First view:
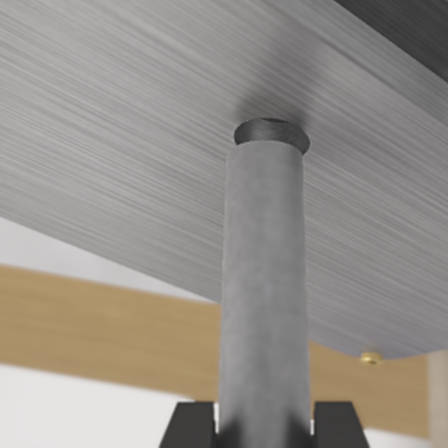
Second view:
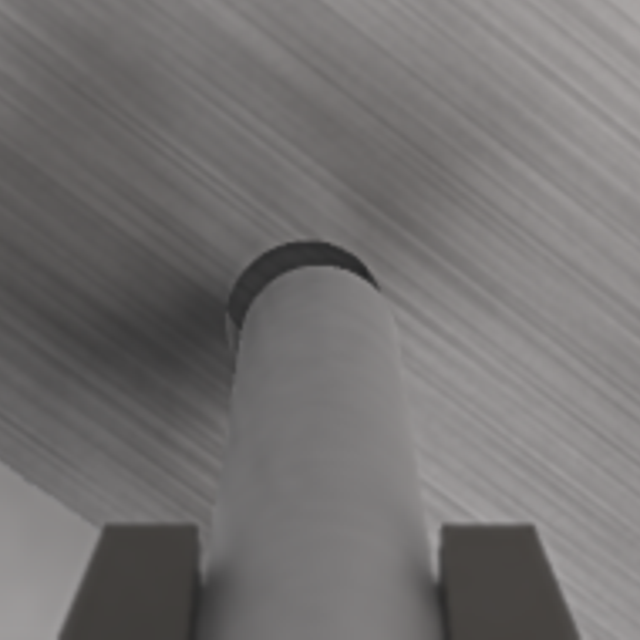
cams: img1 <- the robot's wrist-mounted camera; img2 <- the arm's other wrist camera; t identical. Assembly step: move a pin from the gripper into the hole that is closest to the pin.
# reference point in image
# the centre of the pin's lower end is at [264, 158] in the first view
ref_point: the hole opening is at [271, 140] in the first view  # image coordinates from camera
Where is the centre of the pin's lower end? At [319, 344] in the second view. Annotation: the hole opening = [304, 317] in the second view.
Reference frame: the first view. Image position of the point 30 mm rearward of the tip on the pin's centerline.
[264, 394]
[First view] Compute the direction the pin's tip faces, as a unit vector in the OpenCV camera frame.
[0.00, -0.86, 0.52]
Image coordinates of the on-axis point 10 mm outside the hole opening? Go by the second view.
[322, 382]
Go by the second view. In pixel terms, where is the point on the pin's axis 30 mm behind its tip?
[319, 553]
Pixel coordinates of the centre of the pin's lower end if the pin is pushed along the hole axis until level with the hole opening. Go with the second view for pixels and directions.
[313, 323]
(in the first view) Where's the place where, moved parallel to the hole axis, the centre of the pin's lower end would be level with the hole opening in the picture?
[267, 138]
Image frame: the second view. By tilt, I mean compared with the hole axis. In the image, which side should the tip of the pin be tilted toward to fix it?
Left
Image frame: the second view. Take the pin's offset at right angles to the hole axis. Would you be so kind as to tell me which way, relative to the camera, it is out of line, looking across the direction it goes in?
Away from the camera
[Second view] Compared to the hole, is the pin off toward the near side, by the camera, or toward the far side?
Toward the far side, 1 mm.
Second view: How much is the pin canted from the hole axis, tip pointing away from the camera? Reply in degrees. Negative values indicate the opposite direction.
+7
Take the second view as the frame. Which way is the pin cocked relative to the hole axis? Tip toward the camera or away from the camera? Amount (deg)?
away, 7 degrees
